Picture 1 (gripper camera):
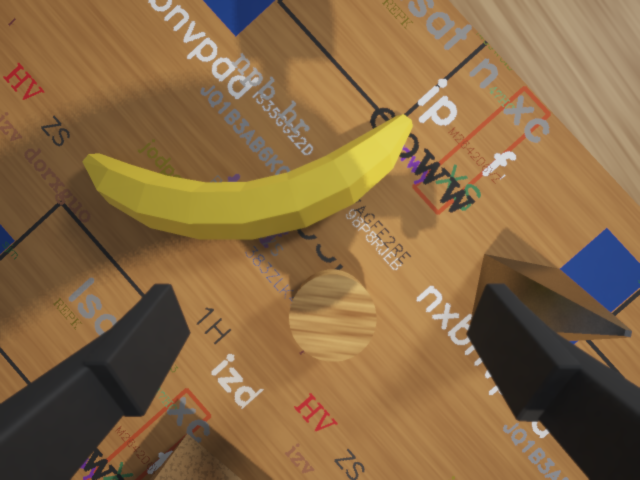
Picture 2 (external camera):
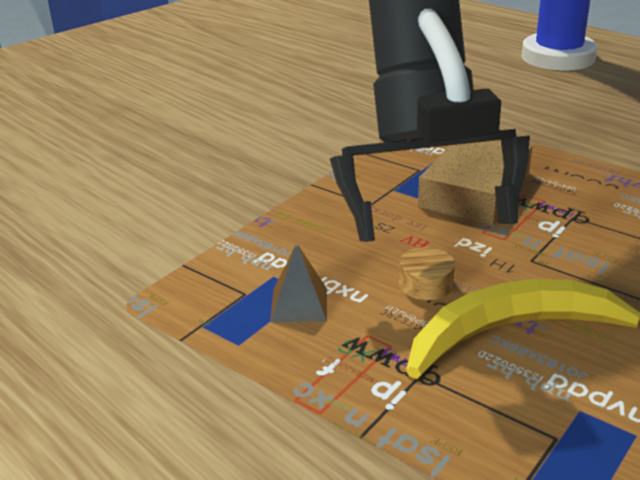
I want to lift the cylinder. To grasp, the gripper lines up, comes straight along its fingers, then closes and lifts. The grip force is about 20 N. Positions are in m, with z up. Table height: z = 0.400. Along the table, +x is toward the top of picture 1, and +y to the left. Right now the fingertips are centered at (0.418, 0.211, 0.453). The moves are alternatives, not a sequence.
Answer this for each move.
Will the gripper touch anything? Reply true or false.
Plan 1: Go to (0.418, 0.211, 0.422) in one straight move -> false
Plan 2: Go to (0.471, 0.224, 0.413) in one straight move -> true
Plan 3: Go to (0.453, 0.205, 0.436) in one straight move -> false
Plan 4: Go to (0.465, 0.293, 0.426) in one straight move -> true
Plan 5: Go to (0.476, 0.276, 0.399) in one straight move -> true
